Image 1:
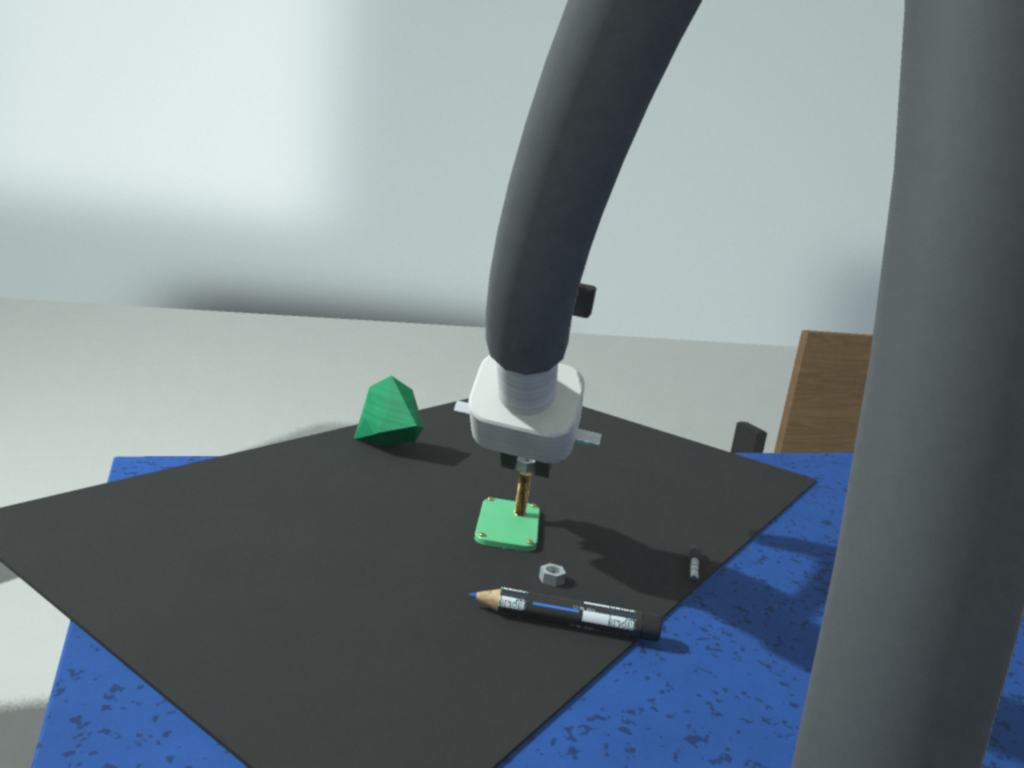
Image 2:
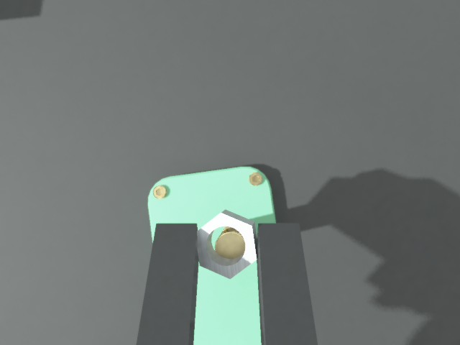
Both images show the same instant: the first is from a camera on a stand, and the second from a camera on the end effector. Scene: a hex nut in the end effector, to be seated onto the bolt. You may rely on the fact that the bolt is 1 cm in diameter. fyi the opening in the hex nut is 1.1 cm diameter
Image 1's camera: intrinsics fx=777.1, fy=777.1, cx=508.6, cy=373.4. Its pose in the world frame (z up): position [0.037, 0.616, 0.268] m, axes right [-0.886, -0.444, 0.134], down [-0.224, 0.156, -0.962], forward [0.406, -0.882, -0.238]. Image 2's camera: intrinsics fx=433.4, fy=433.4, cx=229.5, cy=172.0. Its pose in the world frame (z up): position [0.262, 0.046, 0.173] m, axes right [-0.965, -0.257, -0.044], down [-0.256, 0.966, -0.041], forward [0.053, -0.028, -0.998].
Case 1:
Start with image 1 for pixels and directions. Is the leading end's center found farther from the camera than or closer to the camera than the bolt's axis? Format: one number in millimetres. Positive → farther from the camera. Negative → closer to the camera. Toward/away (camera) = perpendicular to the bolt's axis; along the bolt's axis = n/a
3
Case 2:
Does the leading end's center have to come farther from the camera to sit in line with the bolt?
no
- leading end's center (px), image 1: [526, 468]
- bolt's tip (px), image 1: [525, 473]
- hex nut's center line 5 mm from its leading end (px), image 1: [526, 463]
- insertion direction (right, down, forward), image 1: [-0.13, 0.96, 0.24]
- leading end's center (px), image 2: [229, 240]
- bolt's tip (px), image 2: [230, 248]
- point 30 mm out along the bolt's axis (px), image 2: [225, 265]
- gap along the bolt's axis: 3 mm
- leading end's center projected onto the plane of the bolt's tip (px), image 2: [230, 239]
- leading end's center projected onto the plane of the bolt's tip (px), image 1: [526, 472]
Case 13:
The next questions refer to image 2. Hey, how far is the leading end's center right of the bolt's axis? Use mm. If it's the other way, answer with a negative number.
0
